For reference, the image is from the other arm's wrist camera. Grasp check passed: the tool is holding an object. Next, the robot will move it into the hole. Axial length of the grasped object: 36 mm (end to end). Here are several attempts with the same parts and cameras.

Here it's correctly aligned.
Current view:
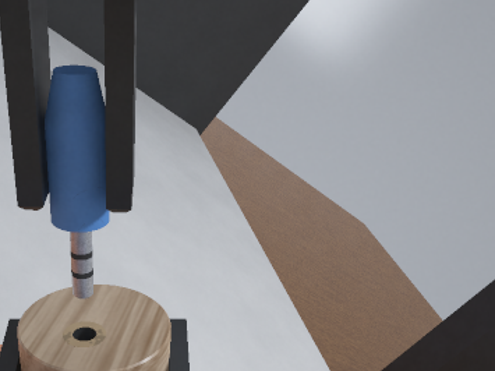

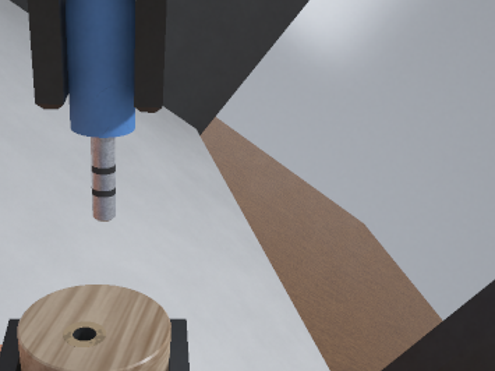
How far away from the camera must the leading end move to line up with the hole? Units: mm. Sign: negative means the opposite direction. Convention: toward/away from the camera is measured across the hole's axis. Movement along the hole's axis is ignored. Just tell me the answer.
1.5

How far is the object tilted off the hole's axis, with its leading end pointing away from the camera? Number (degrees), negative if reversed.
0
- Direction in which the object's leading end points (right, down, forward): [-0.03, 0.84, 0.54]
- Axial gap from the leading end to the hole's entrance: 22.9 mm

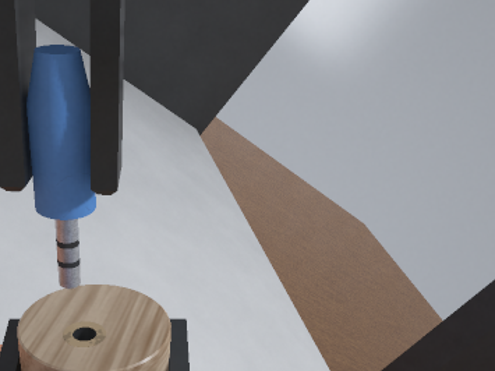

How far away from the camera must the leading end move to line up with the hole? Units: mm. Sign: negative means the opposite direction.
1.4

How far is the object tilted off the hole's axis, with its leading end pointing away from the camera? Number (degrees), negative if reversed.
1
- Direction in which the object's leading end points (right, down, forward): [-0.03, 0.83, 0.55]
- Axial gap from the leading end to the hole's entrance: 11.0 mm

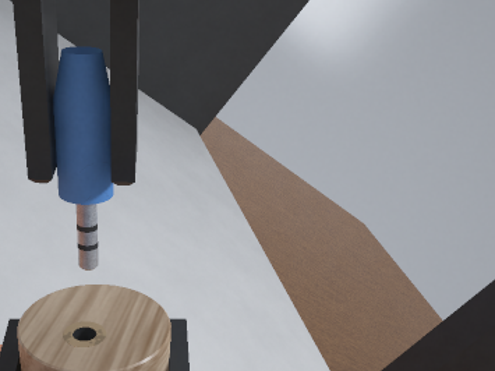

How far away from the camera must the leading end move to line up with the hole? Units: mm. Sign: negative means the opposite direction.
-7.4

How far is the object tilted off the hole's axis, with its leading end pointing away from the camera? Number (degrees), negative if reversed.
0
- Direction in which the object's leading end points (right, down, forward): [-0.03, 0.84, 0.54]
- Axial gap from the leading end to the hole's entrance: 9.2 mm

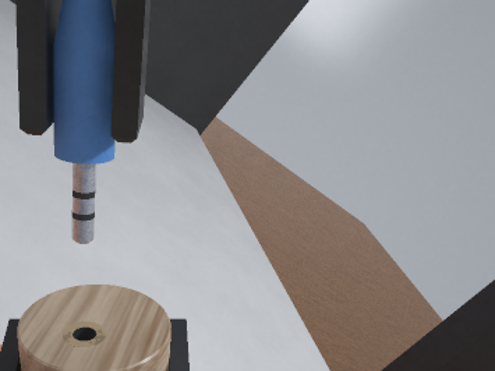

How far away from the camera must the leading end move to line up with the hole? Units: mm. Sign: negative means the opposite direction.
-1.5

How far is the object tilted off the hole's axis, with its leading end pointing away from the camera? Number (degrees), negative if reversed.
-4
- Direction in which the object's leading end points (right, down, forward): [-0.07, 0.88, 0.47]
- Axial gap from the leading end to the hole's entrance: 17.5 mm

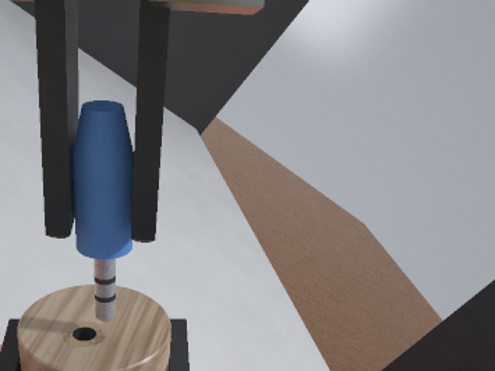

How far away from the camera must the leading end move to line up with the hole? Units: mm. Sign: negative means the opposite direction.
-0.2

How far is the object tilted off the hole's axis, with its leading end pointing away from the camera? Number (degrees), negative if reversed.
0
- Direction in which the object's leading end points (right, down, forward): [-0.03, 0.84, 0.54]
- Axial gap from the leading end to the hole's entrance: 3.2 mm

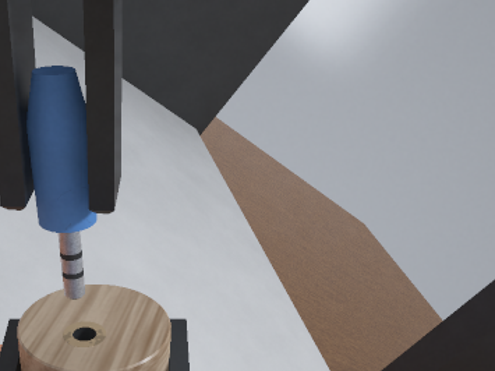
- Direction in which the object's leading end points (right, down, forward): [0.01, 0.84, 0.54]
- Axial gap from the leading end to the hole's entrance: 8.0 mm

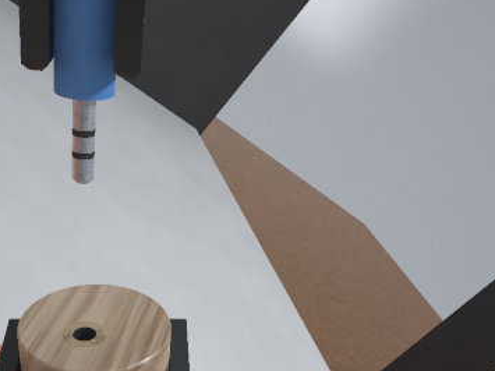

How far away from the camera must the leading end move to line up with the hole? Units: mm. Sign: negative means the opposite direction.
-6.8
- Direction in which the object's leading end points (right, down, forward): [-0.08, 0.84, 0.53]
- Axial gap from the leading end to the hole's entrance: 25.6 mm
